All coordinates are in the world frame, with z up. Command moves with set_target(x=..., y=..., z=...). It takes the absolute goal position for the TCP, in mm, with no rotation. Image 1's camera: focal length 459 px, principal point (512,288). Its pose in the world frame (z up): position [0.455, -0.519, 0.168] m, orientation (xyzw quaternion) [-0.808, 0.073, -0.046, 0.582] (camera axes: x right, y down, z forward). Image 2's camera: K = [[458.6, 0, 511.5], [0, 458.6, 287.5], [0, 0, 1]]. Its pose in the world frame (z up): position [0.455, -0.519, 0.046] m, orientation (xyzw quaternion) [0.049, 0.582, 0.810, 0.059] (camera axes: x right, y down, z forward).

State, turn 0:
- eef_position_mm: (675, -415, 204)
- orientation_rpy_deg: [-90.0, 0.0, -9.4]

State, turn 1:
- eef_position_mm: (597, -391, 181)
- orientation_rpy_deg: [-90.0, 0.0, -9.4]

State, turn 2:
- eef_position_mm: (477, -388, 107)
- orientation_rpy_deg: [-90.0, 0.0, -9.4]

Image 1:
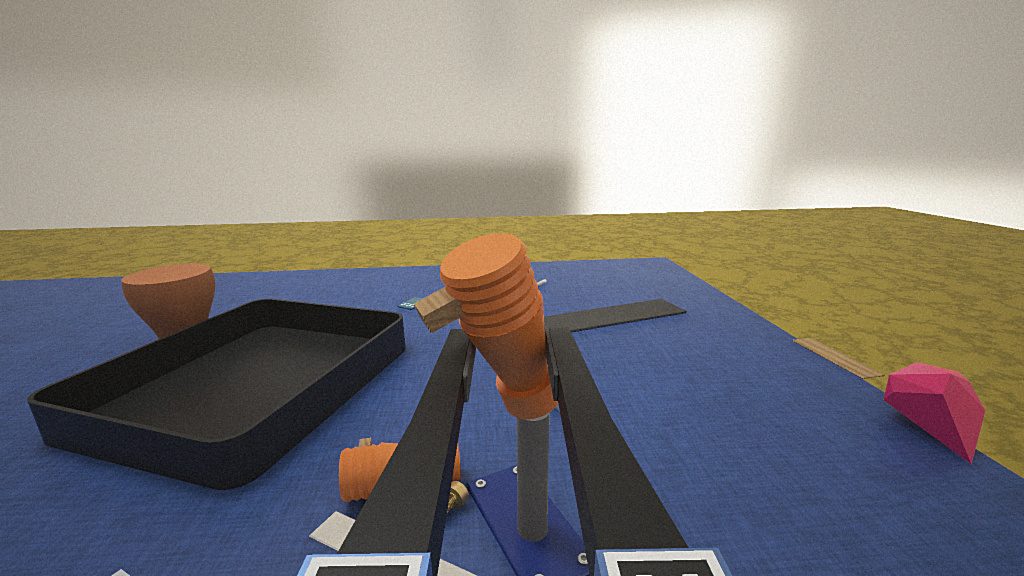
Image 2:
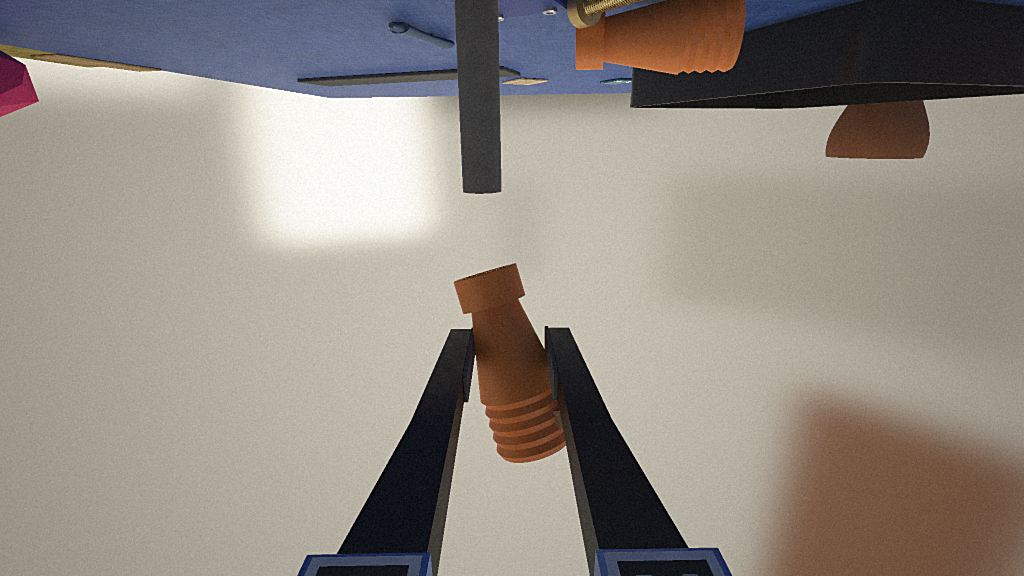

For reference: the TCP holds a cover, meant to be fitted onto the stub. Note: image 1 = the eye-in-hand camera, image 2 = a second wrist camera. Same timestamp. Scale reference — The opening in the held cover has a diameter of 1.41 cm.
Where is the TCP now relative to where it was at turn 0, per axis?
(-198, 27, -97)

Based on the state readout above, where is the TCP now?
(477, -388, 107)

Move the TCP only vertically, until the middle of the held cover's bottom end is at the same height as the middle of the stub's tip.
set_target(x=477, y=-388, z=86)

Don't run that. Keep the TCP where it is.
set_target(x=477, y=-388, z=107)
